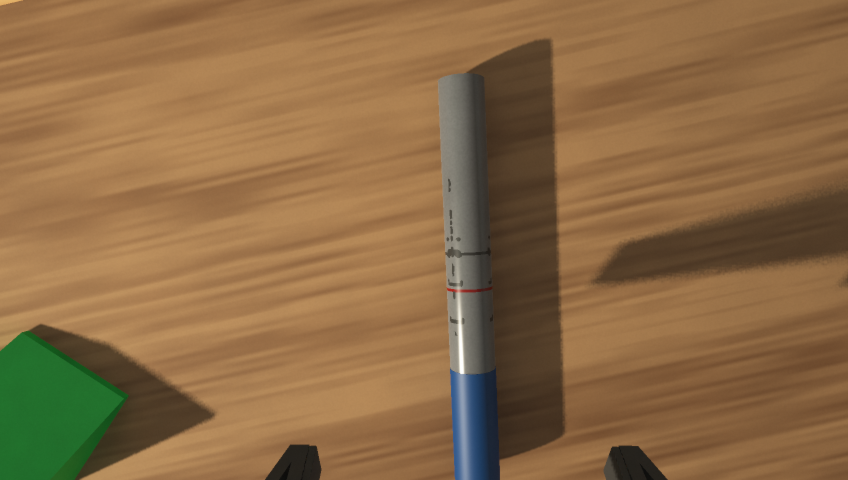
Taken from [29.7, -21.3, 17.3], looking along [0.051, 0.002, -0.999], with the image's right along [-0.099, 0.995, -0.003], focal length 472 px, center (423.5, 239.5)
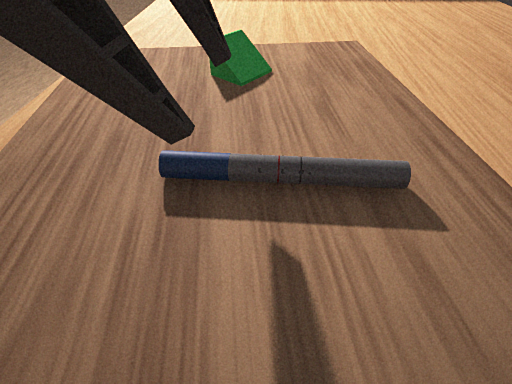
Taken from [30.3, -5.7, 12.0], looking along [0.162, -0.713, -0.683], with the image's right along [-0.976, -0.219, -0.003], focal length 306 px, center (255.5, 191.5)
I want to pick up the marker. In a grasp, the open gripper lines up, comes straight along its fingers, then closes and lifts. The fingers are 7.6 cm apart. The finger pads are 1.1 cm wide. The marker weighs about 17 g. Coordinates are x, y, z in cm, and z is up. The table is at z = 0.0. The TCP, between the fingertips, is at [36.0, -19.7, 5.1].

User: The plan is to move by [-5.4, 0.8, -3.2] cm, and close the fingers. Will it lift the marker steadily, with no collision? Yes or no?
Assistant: No

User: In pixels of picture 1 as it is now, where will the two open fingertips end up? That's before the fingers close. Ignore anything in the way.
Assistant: [381, 248] and [613, 248]

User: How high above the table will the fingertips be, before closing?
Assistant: 1.9 cm

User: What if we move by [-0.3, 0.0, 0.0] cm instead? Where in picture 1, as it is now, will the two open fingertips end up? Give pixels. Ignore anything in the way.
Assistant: [320, 444] and [608, 445]

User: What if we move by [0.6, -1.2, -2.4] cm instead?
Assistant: [296, 431] and [536, 431]

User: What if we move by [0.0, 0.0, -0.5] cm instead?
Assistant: [323, 448] and [600, 449]

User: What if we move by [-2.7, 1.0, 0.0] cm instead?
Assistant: [367, 360] and [658, 361]
